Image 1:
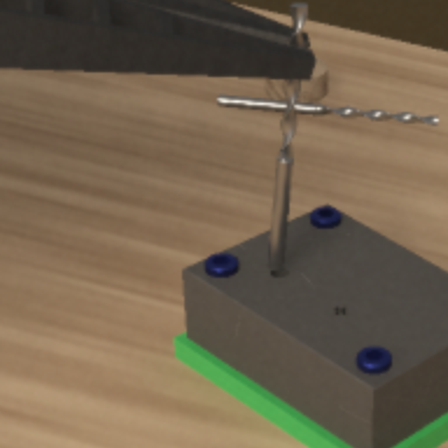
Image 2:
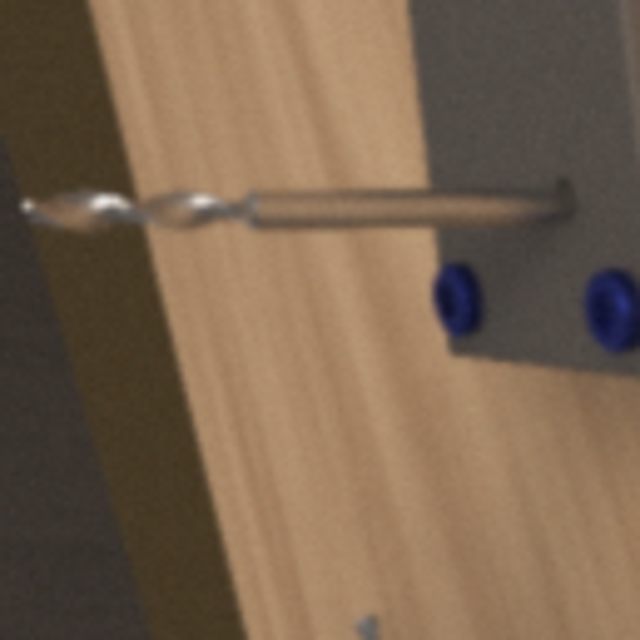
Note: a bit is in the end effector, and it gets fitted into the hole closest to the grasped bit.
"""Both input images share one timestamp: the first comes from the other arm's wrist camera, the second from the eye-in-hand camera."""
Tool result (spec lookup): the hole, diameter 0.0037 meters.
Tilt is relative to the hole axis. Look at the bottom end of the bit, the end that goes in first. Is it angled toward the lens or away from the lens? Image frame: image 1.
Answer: away

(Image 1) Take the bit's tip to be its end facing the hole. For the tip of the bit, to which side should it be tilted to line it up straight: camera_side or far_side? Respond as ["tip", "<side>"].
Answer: ["tip", "camera_side"]

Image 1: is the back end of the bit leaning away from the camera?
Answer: no

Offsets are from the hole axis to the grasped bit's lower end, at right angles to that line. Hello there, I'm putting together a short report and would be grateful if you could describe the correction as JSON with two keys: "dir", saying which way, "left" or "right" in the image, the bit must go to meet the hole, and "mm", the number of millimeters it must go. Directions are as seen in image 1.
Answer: {"dir": "right", "mm": 1}

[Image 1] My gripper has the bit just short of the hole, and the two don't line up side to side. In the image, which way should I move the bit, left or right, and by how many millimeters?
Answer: Right, 1 mm

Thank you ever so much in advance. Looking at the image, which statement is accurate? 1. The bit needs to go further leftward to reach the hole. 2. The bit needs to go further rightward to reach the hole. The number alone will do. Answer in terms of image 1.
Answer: 2

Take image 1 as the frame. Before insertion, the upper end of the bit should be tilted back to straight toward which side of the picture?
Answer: Left
